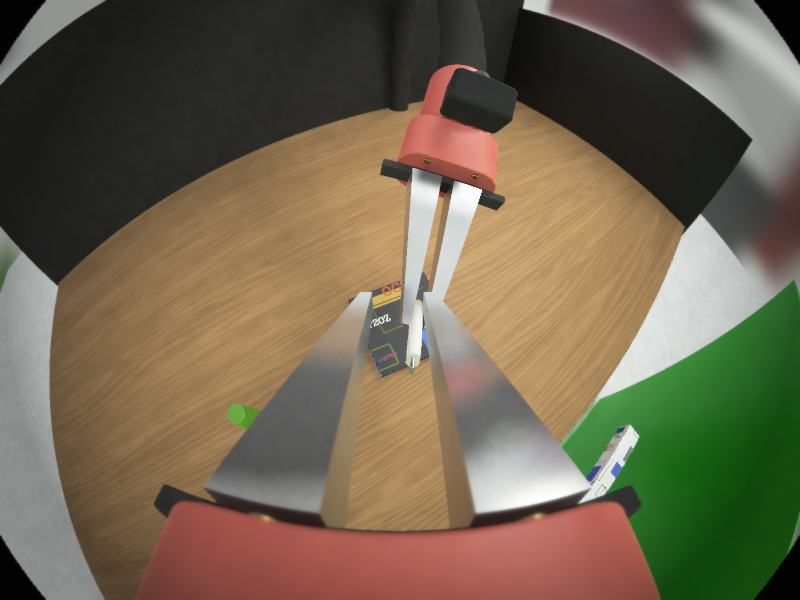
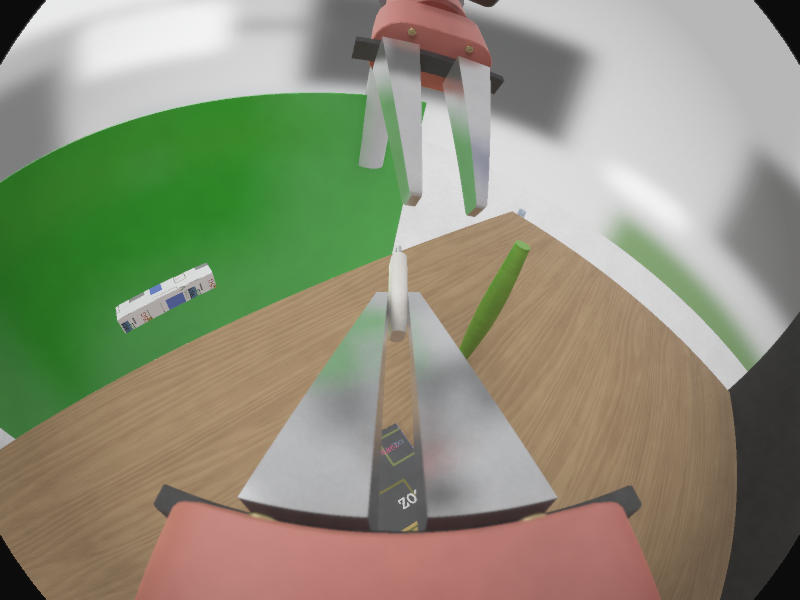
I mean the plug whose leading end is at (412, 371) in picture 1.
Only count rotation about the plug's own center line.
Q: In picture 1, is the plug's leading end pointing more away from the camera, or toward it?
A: toward
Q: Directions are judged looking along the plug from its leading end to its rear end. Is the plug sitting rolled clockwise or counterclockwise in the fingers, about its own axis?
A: counterclockwise
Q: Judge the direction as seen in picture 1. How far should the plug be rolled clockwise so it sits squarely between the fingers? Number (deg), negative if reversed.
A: 11.0
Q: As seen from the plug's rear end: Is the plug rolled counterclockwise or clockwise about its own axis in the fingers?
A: clockwise
